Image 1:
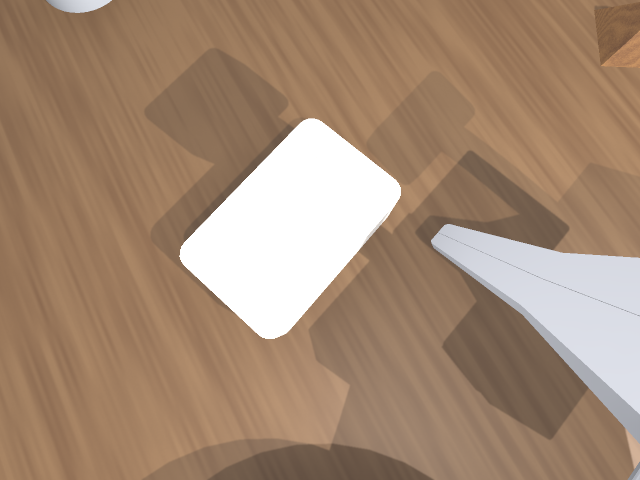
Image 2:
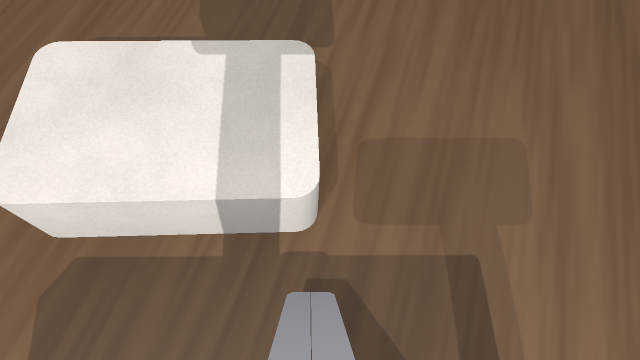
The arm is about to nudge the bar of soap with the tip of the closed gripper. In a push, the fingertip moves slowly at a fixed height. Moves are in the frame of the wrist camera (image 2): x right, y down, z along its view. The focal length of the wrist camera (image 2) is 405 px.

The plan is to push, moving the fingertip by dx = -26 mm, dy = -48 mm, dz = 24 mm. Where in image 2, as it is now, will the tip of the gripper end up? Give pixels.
(233, 131)

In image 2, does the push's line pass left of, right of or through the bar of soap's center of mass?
Right of it

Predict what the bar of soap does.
It slides, and turns counterclockwise by about 20° (seen from above).

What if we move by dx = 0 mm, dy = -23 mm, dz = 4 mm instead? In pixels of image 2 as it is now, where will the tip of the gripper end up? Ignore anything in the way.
(310, 211)

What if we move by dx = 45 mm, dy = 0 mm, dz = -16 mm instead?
(501, 316)
